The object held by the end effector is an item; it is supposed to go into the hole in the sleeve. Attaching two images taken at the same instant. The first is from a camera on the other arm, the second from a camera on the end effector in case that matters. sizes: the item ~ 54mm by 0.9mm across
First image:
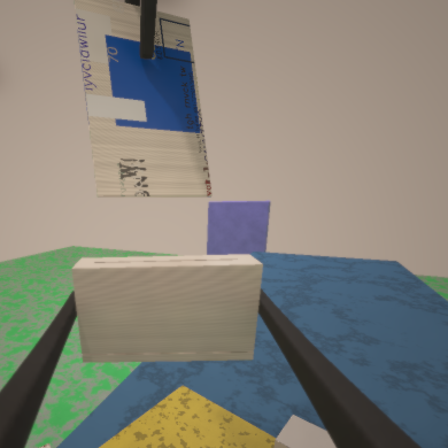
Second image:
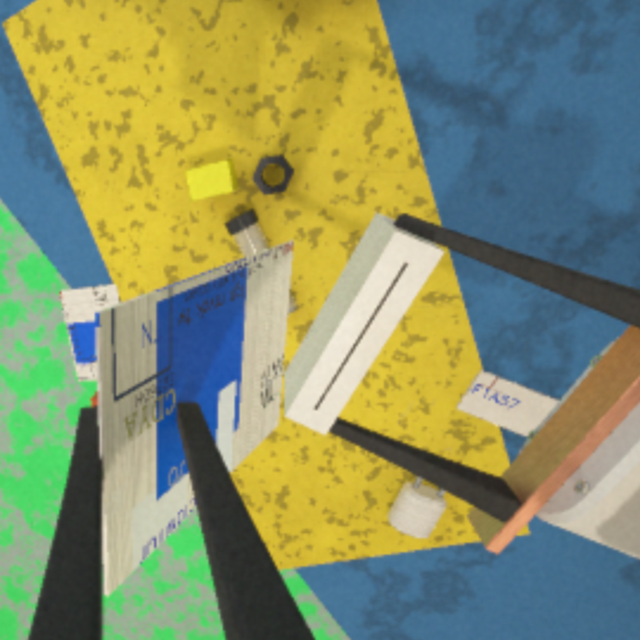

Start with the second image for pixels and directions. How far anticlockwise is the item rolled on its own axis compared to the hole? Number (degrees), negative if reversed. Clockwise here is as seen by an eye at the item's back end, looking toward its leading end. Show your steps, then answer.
Across its leading end, its midline runs from (277, 419) to (291, 246)
Matched to the hole, that would run from (246, 405) to (329, 256)
So it's rolled about 23° anticlockwise
Answer: 23
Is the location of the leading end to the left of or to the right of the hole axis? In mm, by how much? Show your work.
Leading end at (284, 337), hole at (357, 341)
Gap along the axis ≈ 22.4 mm
Pushed straight in, it lands at (284, 314)
Its miss has a component of 67.6 px to the left
Scale that way ≈ 3.37 px/mm
Offset = 67.6 / 3.37 = 20.1 mm
Answer: left, 20.1 mm
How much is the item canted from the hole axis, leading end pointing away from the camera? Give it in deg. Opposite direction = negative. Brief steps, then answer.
Leading end at (284, 337)
50 mm back along its center line: (201, 396)
If it were straight, that would be at (284, 418)
The difference has a component of 26.7 px nearer to the camera
At about 4.34 px/mm, that's 26.7 / 4.34 = 6.2 mm
Its back end leans asin(6.2 / 50) = 7° that way, so its leading end points further from the camera
Answer: 7
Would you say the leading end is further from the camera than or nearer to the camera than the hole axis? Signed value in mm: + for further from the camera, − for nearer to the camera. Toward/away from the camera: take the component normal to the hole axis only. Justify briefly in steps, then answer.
The second image: leading end at (284, 337), hole at (357, 341)
The first image: leading end at (159, 196), hole at (165, 260)
Let g be the gap along the axis, d the offset away from the second image's camera, and s the offset to the right in the second image
s ≈ -20.1 mm
In the second image it looks -7.0 mm out along the axis: 0.35 g + 0.93 d + 0.14 s = -7.0
In the first image it looks 28.0 mm out along the axis: 0.96 g - 0.17 d - 0.2 s = 28.0
Solving: g = 22.7 mm, d = -13.0 mm
Answer: -13.0
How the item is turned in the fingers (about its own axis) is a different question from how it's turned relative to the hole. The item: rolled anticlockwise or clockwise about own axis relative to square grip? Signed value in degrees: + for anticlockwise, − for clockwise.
-2
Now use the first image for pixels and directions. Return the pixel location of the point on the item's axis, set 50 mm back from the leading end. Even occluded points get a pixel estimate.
(145, 85)
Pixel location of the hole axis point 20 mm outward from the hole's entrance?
(165, 206)
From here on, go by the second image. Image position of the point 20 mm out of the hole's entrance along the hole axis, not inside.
(366, 365)
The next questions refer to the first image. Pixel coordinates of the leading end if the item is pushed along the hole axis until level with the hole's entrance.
(159, 247)
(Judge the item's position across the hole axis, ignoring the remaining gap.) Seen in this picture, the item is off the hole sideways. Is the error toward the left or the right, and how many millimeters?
Toward the left, 2.4 mm
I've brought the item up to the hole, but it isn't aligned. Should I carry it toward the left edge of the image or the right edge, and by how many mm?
The right edge, 2.4 mm
